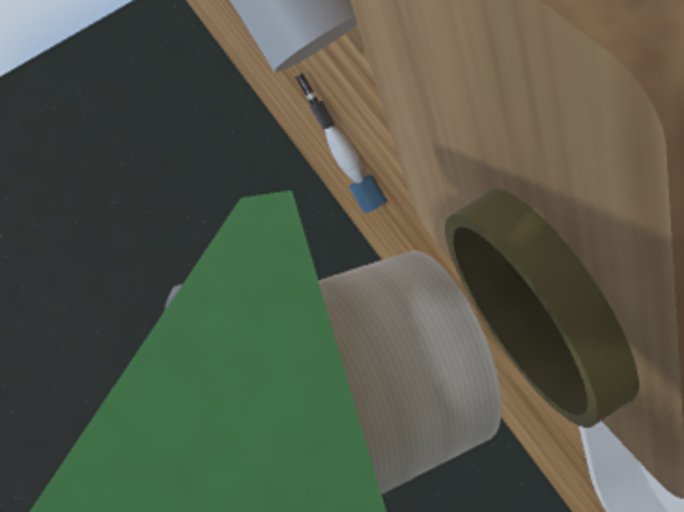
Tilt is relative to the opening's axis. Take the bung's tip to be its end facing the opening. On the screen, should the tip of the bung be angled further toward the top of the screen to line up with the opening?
Yes

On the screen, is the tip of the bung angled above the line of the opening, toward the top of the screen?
No

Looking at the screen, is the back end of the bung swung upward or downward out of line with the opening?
upward

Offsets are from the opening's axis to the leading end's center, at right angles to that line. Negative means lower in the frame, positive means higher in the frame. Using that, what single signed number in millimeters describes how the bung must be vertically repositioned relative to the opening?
-2 mm

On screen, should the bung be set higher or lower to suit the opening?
lower

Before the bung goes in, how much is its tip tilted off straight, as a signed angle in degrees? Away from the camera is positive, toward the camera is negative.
+10.4°

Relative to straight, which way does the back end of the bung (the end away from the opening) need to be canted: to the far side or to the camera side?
Far side
